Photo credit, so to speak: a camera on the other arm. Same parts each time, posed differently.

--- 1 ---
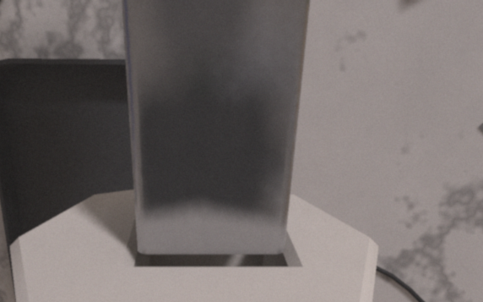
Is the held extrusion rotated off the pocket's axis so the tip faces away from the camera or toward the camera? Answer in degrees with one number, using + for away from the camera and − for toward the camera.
0
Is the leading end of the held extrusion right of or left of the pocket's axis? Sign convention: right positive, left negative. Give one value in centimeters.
0.00
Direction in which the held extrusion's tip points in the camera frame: [0.00, 0.89, 0.46]

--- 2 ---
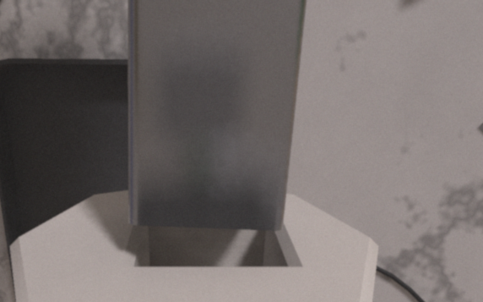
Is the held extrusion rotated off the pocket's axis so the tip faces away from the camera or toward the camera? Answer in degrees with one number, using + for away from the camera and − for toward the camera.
-9
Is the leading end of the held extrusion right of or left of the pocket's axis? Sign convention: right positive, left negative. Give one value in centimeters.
-0.12
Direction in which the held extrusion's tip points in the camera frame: [-0.04, 0.95, 0.31]

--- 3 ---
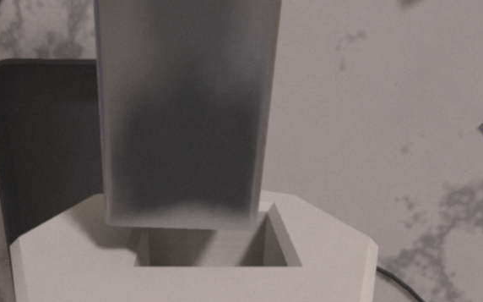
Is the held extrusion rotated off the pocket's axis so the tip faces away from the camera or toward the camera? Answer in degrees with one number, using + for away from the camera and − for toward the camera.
0
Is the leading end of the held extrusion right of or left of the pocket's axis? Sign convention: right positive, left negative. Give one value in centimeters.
-0.60
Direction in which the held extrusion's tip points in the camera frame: [-0.04, 0.89, 0.45]

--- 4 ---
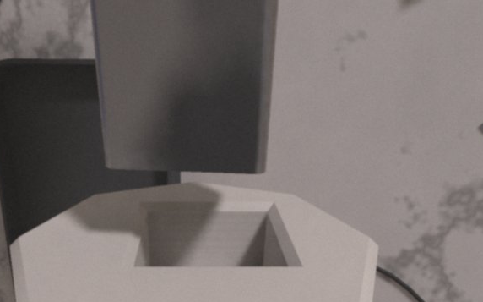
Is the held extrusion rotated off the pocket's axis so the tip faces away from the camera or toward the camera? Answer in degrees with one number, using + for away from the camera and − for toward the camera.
1
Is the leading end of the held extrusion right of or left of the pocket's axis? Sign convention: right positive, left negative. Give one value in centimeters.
-0.36
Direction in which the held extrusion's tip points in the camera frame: [0.00, 0.88, 0.47]

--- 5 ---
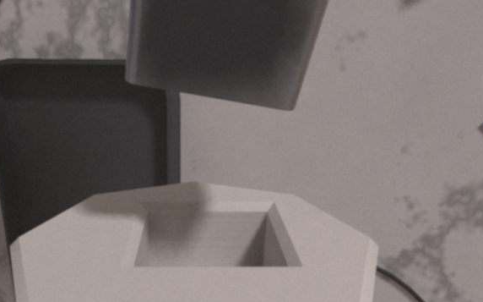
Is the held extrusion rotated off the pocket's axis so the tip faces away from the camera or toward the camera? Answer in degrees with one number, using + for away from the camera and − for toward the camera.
12
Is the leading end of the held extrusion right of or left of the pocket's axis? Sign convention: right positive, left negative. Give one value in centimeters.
-0.01
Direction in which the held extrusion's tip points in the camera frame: [-0.16, 0.75, 0.64]

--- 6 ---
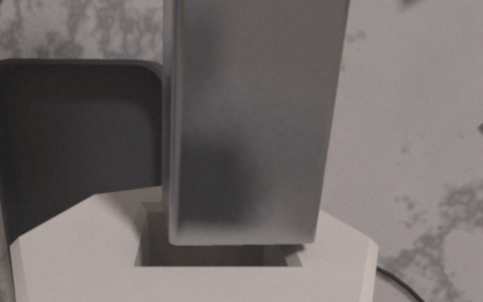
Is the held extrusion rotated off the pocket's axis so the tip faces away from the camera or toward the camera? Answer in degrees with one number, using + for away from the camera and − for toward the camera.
-5
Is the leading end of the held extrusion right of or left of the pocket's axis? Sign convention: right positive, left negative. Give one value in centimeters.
0.48
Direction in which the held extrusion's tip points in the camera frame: [-0.04, 0.92, 0.39]

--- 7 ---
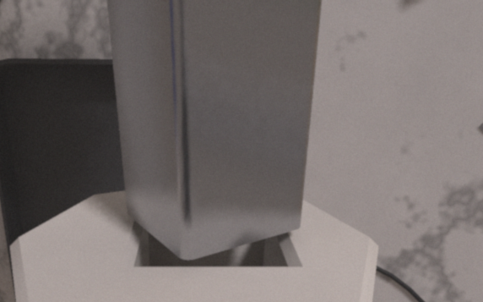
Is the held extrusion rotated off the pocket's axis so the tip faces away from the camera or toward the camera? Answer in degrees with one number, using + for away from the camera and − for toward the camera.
0
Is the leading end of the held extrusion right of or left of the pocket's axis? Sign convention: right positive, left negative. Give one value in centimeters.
0.02
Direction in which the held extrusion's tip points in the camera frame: [0.02, 0.89, 0.46]

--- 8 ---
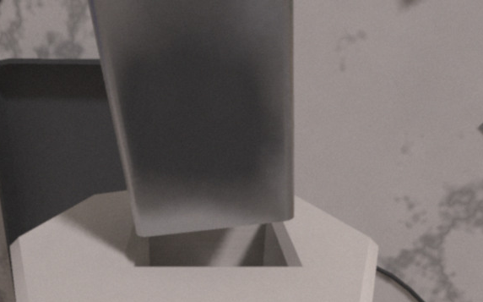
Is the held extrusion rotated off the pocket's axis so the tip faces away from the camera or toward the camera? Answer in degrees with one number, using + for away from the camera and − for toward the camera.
4
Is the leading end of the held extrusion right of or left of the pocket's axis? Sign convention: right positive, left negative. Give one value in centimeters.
0.04
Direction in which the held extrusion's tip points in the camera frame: [0.12, 0.85, 0.52]
